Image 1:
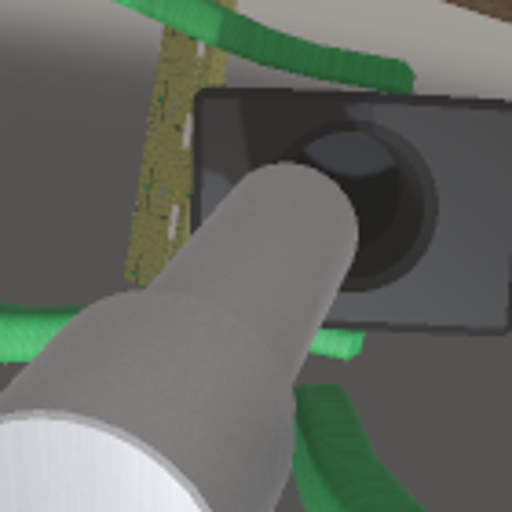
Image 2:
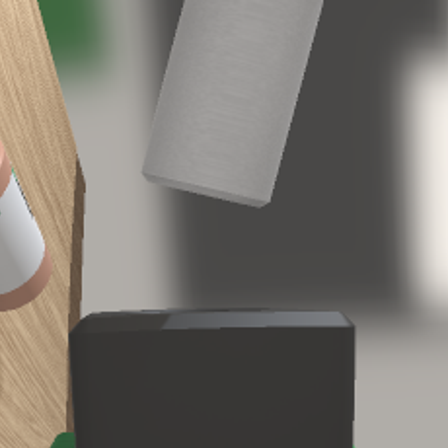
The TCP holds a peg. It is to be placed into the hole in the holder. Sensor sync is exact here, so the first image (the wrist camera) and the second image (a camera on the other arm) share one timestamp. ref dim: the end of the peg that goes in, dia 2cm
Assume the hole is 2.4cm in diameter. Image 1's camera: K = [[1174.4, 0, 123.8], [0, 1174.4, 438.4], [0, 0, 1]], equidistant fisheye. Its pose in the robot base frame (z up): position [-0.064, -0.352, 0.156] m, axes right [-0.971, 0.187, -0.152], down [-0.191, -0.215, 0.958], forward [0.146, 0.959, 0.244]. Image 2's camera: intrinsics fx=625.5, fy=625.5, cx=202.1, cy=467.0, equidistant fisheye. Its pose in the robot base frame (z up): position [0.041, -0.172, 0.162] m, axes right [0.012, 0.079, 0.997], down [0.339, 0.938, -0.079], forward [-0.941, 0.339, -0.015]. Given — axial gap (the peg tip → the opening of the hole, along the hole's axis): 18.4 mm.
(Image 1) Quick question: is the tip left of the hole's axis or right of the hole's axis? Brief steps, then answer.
Tip at (291, 227), hole at (352, 206)
Gap along the axis ≈ 18.4 mm
Pushed straight in, it lands at (289, 215)
Its miss has a component of 62.9 px left
Scale that way ≈ 6.22 px/mm
Offset = 62.9 / 6.22 = 10.1 mm
Answer: Left
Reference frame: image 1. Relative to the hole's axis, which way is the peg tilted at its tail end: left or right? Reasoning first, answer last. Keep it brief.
Tip at (291, 227)
50 mm back along its center line: (193, 375)
If it were straight, that would be at (301, 278)
The difference has a component of 105.8 px left
At about 9.49 px/mm, that's 105.8 / 9.49 = 11.1 mm
Its tail end leans asin(11.1 / 50) = 13° that way, so its tip points right
Answer: Left
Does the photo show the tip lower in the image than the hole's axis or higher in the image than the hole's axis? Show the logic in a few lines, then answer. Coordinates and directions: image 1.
Tip at (291, 227), hole at (352, 206)
Gap along the axis ≈ 18.4 mm
Pushed straight in, it lands at (289, 215)
Its miss has a component of 10.2 px down in the image
Scale that way ≈ 6.19 px/mm
Offset = 10.2 / 6.19 = 1.6 mm
Answer: Lower
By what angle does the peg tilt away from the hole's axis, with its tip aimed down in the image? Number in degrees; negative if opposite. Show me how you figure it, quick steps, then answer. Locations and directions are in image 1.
Tip at (291, 227)
50 mm back along its center line: (193, 375)
If it were straight, that would be at (301, 278)
The difference has a component of 105.0 px down in the image
At about 9.32 px/mm, that's 105.0 / 9.32 = 11.3 mm
Its tail end leans asin(11.3 / 50) = 13° that way, so its tip points up in the image
Answer: -13
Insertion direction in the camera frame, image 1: [0.12, -0.28, 0.95]
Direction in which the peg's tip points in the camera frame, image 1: [0.33, -0.48, 0.81]
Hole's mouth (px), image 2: (187, 310)
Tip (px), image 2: (203, 193)
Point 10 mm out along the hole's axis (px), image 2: (185, 252)
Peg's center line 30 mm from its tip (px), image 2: (250, 12)
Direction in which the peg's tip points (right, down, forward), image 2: [-0.23, 0.87, 0.43]
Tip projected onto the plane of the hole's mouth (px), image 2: (206, 311)
